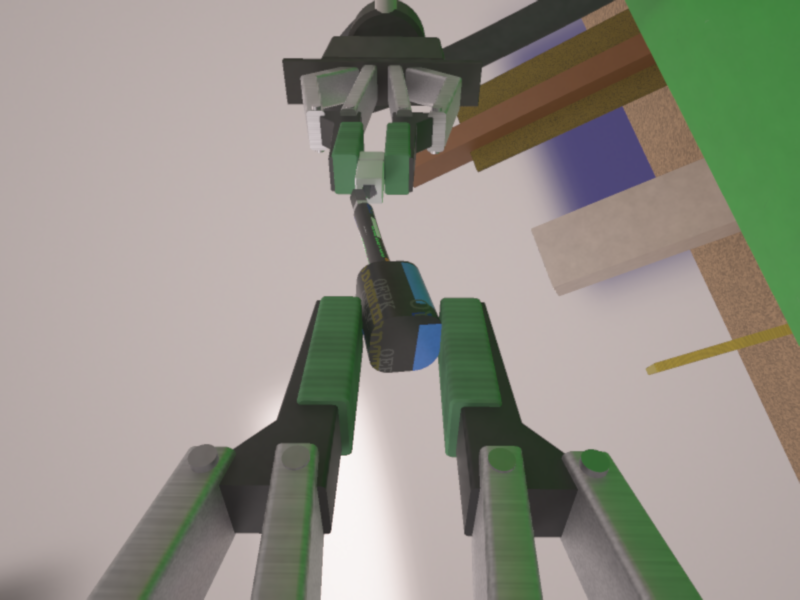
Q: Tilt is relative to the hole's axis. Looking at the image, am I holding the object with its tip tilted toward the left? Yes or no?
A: Yes
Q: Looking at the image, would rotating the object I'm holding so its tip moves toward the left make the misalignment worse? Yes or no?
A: Yes
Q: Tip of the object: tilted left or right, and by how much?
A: Left by 12°
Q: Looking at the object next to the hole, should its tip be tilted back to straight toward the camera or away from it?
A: Its tip should be tilted back toward the camera.
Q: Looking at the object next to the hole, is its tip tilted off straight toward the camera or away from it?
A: Its tip is tilted off away from the camera.
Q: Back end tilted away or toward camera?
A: toward
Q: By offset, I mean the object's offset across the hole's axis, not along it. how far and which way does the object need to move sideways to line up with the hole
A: 3.8 mm right
